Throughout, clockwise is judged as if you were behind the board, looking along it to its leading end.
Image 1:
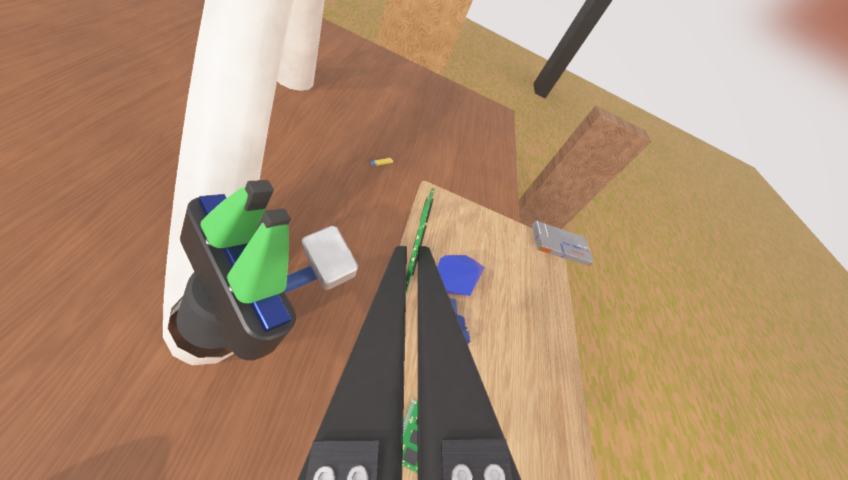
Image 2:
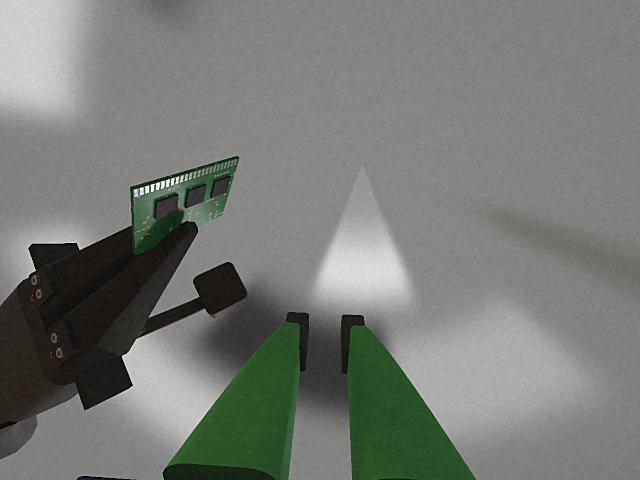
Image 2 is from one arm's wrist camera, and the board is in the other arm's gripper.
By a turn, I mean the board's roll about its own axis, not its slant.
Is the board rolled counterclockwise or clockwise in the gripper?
clockwise

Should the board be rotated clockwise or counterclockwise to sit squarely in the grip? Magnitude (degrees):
13° counterclockwise

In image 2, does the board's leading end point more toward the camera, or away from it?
toward
